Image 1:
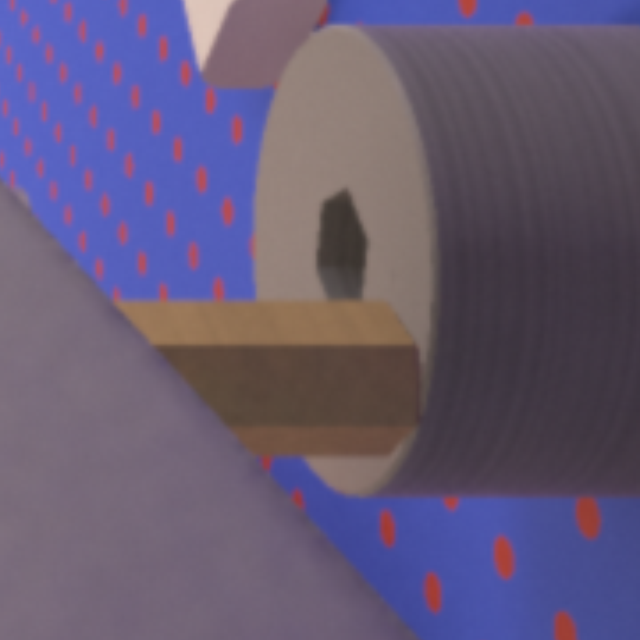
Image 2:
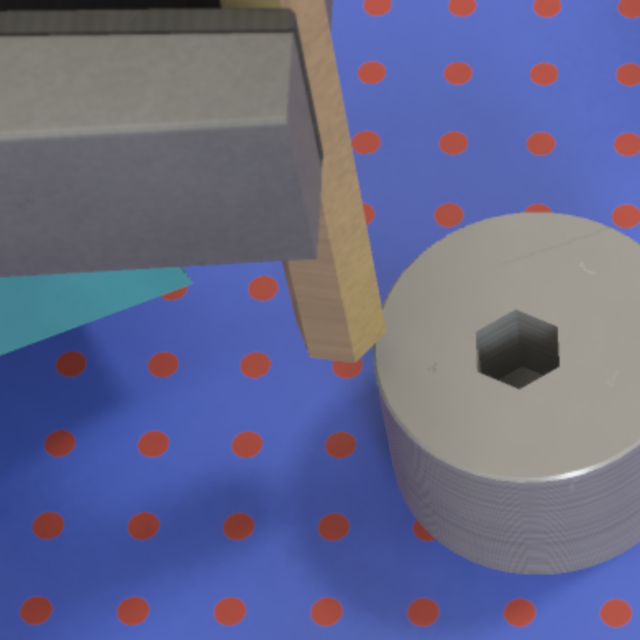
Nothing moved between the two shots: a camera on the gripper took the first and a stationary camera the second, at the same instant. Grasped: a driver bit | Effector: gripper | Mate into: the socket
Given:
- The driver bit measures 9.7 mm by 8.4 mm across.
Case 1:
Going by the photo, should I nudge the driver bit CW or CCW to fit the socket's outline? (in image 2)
Nudge it 17.3° CW.
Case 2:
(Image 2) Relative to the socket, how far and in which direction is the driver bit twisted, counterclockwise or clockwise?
It's twisted 17.3° counterclockwise.
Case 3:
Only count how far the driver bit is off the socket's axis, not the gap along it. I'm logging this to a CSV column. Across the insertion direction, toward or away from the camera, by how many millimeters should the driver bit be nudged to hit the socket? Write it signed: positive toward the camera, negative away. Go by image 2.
4
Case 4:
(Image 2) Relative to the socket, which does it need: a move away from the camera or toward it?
toward
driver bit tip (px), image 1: (396, 378)
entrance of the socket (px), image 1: (340, 254)
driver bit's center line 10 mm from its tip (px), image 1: (235, 378)
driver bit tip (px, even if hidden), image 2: (341, 329)
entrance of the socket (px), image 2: (517, 349)
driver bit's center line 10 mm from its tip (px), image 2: (330, 277)
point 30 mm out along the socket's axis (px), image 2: (499, 184)
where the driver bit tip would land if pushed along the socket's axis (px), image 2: (345, 346)
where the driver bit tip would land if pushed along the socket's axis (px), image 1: (448, 378)
